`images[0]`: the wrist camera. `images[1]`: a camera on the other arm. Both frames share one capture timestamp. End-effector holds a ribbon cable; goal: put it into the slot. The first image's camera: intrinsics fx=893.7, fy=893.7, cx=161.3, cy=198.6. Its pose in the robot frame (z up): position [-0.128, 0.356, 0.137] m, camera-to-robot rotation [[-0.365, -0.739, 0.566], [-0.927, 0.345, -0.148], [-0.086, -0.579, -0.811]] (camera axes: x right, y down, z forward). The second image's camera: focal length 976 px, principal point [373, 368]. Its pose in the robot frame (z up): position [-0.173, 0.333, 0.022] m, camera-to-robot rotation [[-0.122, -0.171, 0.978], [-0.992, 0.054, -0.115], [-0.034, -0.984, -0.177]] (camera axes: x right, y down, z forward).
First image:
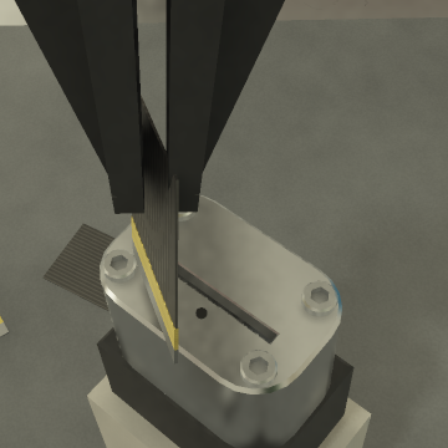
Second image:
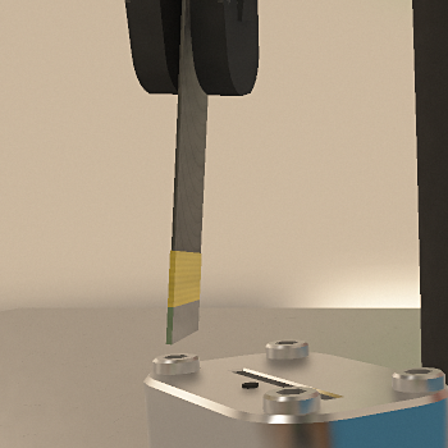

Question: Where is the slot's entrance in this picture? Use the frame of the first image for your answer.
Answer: [216, 297]
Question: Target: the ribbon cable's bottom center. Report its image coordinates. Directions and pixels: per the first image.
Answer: [154, 304]
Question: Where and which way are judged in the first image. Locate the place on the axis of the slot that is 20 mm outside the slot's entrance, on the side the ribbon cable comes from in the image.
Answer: [212, 234]
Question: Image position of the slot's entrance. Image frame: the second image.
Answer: [280, 382]
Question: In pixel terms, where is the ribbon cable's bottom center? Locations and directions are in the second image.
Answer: [183, 336]
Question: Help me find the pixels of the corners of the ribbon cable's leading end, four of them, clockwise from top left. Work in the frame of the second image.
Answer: [166, 344], [193, 330], [197, 330], [172, 344]
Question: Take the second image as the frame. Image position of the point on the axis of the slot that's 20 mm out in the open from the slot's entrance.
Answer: [272, 216]
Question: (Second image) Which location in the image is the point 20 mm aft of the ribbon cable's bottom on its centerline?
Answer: [191, 165]
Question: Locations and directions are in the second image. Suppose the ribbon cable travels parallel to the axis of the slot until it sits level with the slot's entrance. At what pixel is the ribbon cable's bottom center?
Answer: [187, 388]
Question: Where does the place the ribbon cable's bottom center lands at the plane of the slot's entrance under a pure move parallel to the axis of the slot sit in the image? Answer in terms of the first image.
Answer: [157, 322]
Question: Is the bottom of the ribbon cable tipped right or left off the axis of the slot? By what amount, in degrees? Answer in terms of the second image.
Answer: 6.2 deg left
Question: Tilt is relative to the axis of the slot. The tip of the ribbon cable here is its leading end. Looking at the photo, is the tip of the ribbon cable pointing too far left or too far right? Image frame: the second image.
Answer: It's pointing too far left.
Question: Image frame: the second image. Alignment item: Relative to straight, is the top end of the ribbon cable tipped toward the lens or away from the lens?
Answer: The top end is tipped 3.4° away from the lens.
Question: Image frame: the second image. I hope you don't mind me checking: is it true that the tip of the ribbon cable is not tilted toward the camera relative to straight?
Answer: No
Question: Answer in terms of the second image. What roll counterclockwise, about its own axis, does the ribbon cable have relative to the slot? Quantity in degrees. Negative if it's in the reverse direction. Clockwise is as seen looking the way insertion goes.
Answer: -30.6
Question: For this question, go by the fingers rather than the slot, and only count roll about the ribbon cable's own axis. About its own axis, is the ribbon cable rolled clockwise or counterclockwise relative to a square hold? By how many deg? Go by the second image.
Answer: 16.2 deg counterclockwise
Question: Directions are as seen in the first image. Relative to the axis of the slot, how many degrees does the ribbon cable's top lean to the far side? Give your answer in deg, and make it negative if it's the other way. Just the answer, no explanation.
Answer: 5.1
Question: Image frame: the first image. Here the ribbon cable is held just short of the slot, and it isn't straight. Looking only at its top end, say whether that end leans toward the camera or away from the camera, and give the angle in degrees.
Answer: Away from the camera, 5.1°
